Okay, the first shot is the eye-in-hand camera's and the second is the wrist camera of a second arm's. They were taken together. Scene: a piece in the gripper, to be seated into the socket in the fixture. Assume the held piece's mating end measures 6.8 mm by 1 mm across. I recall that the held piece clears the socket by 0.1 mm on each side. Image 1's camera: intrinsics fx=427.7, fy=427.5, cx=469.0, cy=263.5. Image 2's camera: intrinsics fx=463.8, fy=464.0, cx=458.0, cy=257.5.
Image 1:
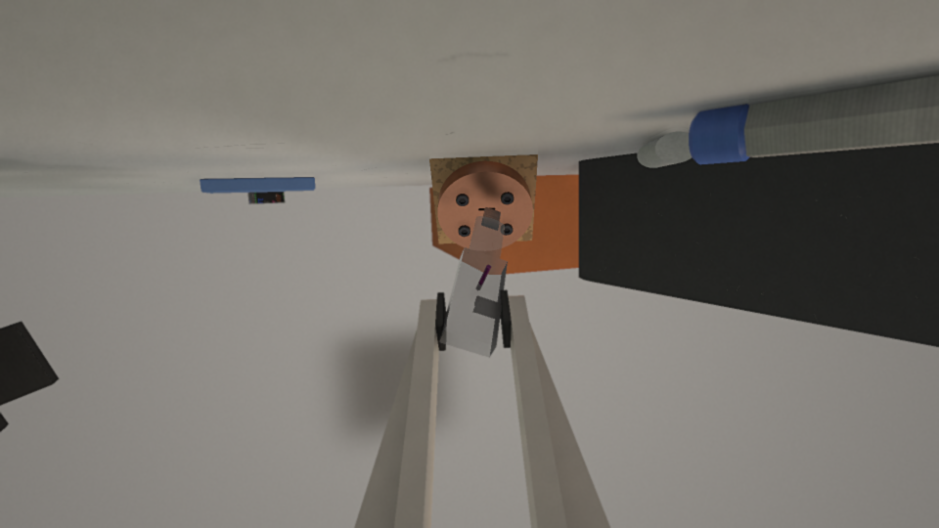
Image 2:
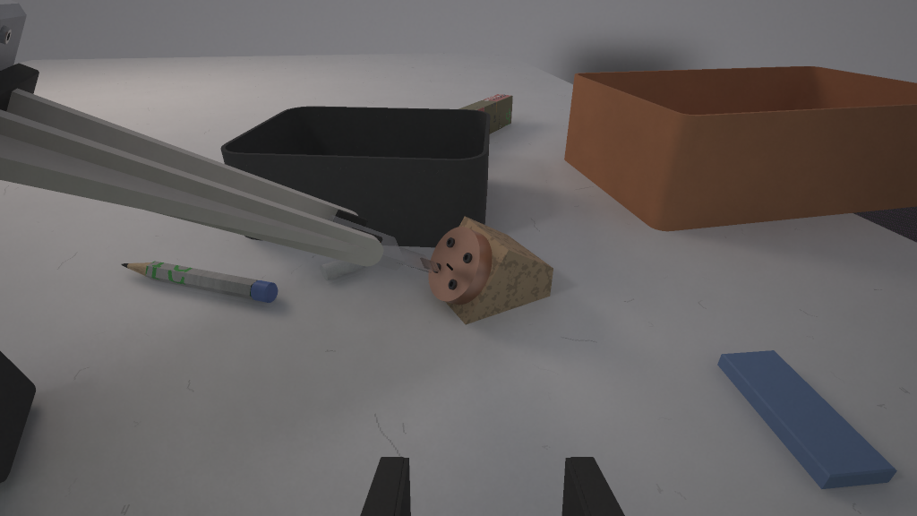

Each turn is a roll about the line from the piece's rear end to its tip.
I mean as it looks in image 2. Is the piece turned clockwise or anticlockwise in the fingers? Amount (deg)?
clockwise, 19.2°
